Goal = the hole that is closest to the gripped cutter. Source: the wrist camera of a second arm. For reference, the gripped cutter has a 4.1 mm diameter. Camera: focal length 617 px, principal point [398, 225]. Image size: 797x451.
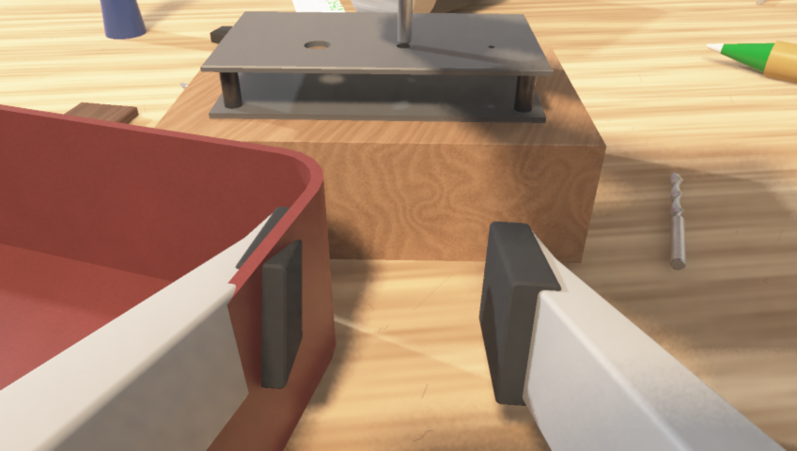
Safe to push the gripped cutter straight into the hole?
Yes. It's lined up and straight, so guide it straight in.
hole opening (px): [404, 46]
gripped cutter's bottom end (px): [404, 41]
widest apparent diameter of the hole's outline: 16 px
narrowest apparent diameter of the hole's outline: 5 px
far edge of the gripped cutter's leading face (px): [404, 40]
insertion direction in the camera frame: [0.00, 0.82, 0.57]
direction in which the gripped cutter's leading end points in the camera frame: [-0.01, 0.82, 0.57]
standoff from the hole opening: 1.1 mm
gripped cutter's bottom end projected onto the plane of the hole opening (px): [404, 45]
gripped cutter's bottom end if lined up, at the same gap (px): [404, 42]
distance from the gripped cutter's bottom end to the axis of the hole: 0.2 mm
